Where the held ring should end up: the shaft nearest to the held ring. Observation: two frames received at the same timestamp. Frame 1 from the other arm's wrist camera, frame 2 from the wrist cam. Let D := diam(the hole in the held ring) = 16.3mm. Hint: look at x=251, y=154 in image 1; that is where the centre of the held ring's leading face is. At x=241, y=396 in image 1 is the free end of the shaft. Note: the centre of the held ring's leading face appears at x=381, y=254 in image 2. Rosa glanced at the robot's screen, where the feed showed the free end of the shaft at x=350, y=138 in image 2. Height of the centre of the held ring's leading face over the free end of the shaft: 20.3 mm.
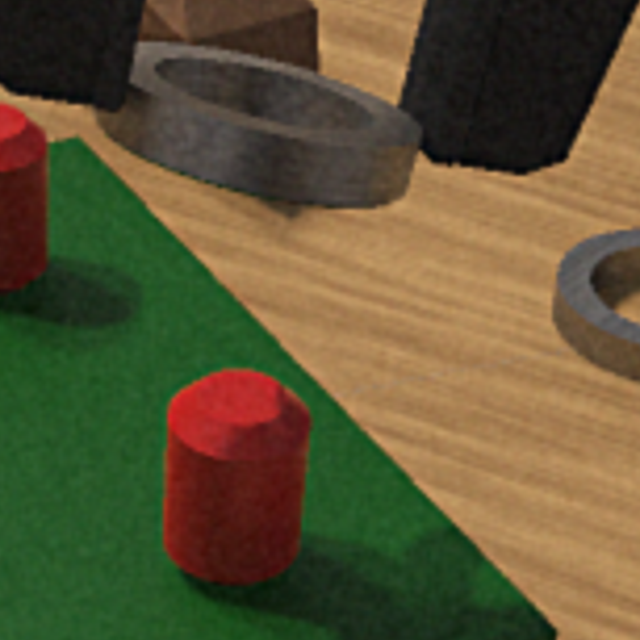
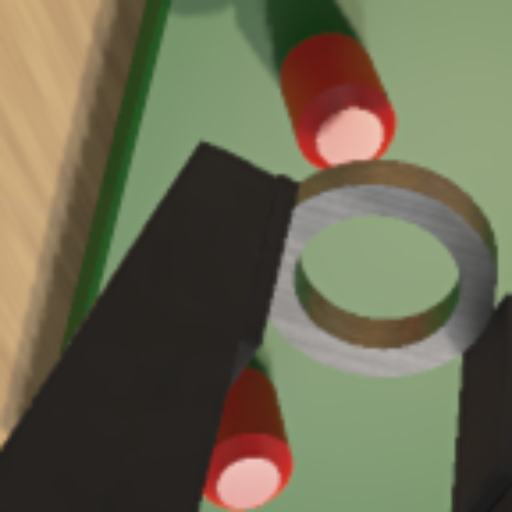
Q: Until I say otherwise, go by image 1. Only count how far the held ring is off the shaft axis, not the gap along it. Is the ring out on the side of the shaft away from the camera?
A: Yes

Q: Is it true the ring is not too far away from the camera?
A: No

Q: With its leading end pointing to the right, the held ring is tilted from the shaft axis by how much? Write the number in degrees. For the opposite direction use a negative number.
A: -9

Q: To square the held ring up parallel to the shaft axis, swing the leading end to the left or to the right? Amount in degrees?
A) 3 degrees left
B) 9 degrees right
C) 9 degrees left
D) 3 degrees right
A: B

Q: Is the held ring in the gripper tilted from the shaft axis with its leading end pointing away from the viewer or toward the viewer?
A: toward

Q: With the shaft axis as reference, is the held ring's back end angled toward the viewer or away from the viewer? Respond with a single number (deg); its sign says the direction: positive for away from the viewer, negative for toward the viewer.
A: 15

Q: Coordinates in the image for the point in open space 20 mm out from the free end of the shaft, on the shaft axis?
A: x=257, y=168

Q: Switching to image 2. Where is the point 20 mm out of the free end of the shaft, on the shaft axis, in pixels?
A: x=388, y=239

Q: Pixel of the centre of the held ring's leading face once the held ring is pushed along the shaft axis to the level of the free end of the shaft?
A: x=343, y=150

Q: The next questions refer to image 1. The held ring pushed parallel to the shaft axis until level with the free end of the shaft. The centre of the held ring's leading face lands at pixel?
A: x=235, y=384

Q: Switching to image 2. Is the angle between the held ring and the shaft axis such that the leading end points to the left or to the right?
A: right
